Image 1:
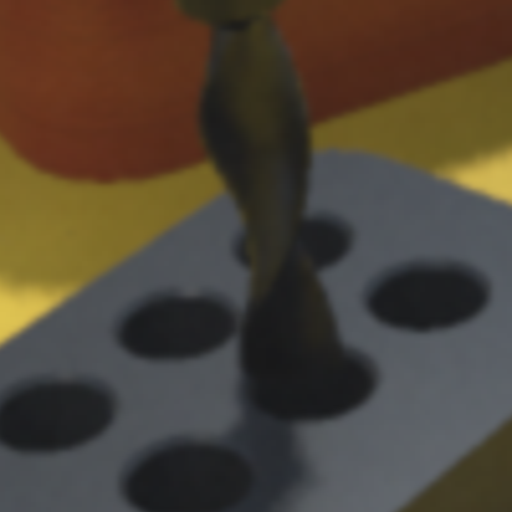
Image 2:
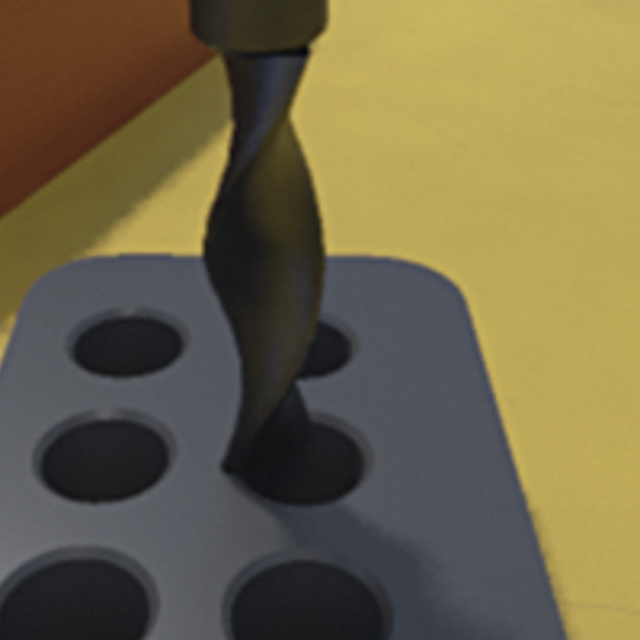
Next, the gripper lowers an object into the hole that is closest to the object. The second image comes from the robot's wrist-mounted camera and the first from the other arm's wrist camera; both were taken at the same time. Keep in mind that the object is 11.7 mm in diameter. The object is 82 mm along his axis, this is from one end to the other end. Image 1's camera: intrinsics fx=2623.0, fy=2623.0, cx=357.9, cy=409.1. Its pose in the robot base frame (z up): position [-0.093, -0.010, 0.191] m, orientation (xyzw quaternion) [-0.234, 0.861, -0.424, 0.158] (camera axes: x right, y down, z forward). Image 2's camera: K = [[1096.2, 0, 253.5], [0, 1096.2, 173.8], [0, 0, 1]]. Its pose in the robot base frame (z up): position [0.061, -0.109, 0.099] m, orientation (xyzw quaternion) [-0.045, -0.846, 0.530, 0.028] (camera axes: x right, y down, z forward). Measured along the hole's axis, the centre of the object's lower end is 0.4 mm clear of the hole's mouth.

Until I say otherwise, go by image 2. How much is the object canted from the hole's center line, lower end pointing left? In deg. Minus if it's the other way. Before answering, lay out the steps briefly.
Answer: Lower end at (267, 448)
30 mm back along its center line: (262, 194)
If it were straight, that would be at (269, 189)
The difference has a component of 6.9 px left
At about 10.98 px/mm, that's 6.9 / 10.98 = 0.6 mm
Its top leans asin(0.6 / 30) = 1° that way, so its lower end points right
So: -1

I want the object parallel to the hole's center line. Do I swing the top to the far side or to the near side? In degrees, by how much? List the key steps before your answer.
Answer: If it were straight, the object would be seen about 50° from end-on
It's seen about 48° from end-on
Its top leans 50 - 48 = 2° to the near side, so its lower end points to the far side
So: Far side, 2 degrees
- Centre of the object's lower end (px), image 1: (292, 365)
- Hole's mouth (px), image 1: (312, 381)
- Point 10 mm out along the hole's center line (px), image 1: (304, 305)
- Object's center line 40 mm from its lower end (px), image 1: (241, 47)
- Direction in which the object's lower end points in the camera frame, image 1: [0.11, 0.79, 0.60]
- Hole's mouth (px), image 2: (301, 455)
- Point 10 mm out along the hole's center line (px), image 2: (302, 375)
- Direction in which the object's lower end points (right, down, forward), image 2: [0.02, 0.88, 0.47]
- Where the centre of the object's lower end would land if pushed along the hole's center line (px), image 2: (267, 451)
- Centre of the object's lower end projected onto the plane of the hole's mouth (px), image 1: (292, 368)
